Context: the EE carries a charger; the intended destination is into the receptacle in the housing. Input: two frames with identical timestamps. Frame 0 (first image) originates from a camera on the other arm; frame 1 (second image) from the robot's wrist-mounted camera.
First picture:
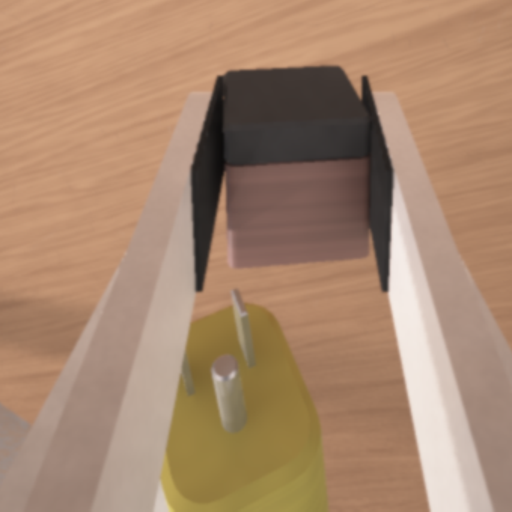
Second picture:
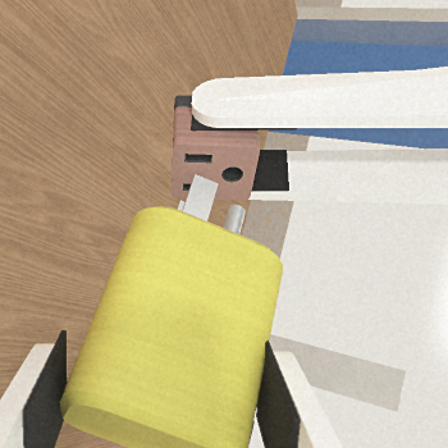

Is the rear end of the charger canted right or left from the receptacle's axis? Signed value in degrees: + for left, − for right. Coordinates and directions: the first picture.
-5
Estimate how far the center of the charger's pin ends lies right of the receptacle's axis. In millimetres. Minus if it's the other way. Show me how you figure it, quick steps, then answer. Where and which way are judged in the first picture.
Leading end at (215, 337), receptacle at (291, 217)
Gap along the axis ≈ 23.9 mm
Pushed straight in, it lands at (211, 219)
Its miss has a component of 80.3 px left
Scale that way ≈ 5.58 px/mm
Offset = 80.3 / 5.58 = 14.4 mm
=> -14.4
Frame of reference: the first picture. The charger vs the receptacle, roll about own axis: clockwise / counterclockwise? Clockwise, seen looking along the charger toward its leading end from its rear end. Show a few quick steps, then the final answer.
Across its leading end, its midline runs from (177, 353) to (251, 321)
Matched to the receptacle, that would run from (176, 343) to (253, 330)
So it's rolled about 16° clockwise
=> clockwise
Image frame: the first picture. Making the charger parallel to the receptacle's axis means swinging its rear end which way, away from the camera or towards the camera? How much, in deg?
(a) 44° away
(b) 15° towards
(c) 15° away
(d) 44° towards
b
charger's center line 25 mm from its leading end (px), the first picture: (230, 417)
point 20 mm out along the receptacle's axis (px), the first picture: (292, 316)
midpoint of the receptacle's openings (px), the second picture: (213, 174)
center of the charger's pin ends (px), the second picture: (216, 200)
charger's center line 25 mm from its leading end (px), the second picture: (192, 281)
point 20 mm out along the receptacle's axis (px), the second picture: (215, 223)
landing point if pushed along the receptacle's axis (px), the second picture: (213, 138)
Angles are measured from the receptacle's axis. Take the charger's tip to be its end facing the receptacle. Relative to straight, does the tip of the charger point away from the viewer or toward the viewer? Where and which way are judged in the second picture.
toward
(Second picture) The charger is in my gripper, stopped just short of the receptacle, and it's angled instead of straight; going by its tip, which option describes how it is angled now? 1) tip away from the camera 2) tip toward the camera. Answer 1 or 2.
2
